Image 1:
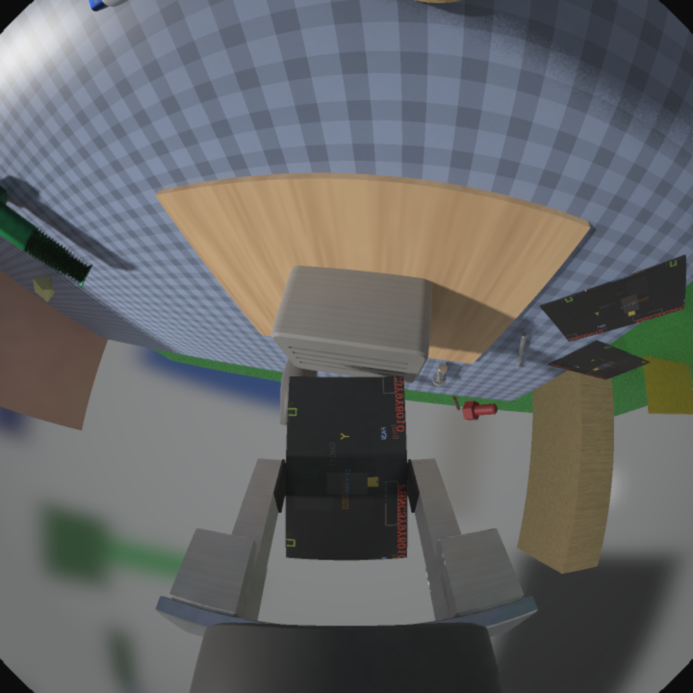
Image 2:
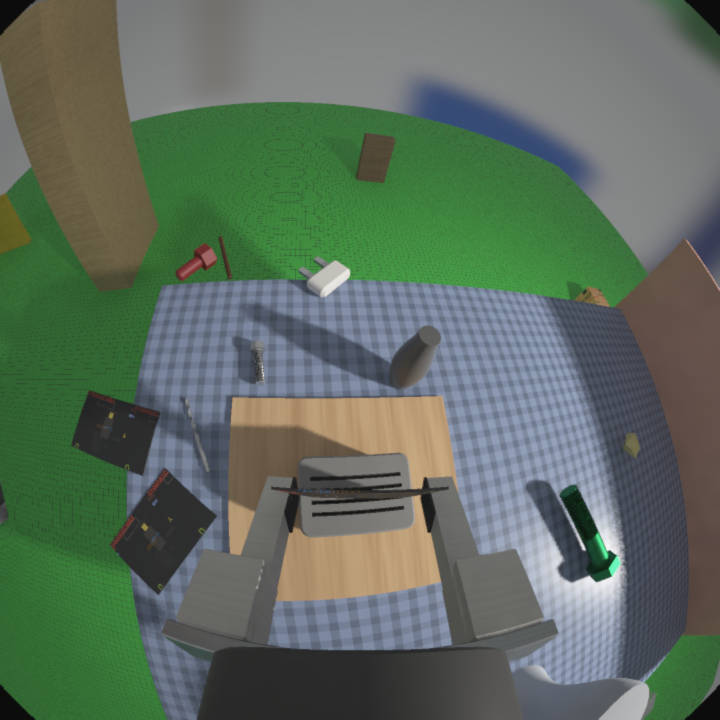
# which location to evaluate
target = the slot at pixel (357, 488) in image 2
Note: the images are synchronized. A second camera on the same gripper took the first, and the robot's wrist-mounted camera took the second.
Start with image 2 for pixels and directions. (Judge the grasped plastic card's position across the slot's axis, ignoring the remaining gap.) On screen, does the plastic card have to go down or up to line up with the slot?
Up
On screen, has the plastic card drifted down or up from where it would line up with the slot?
Down
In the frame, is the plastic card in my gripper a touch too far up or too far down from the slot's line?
down
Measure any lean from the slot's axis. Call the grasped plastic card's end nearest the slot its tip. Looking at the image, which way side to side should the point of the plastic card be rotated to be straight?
Left
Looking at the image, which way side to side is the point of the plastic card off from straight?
Right
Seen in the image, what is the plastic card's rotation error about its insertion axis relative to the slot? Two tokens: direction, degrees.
clockwise 4.5
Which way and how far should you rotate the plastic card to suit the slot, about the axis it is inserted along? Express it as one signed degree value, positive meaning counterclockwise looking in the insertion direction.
+4.5°
